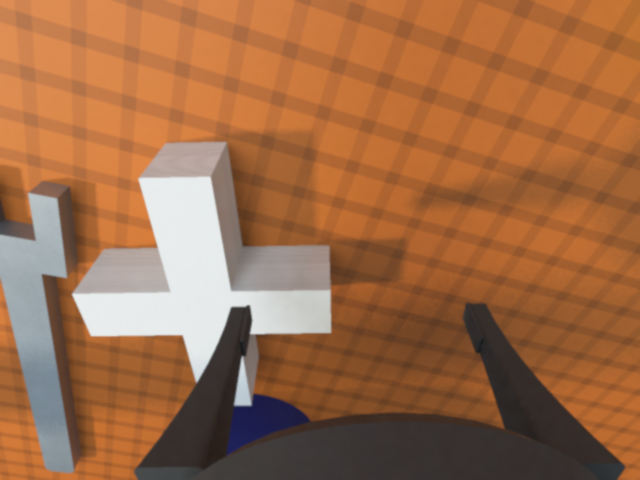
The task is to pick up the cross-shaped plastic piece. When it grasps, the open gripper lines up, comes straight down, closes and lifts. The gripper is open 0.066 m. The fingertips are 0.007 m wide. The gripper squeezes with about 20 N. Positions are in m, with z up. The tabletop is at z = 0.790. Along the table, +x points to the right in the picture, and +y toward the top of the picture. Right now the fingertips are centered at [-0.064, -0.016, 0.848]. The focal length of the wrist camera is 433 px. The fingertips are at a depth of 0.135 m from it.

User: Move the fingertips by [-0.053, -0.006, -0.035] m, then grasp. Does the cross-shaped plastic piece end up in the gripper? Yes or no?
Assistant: Yes

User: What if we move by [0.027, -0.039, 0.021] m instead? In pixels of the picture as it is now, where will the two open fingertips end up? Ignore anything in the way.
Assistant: [337, 447] and [543, 445]

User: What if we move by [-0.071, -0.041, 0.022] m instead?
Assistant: [34, 452] and [237, 450]

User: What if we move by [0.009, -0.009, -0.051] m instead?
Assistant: [290, 244] and [448, 242]

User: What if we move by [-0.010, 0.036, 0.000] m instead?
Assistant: [202, 213] and [452, 210]

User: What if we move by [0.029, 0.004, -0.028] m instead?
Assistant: [341, 250] and [525, 248]

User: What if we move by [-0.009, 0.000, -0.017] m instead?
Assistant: [233, 277] and [424, 274]

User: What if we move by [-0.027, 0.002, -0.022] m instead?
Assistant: [180, 264] and [369, 262]
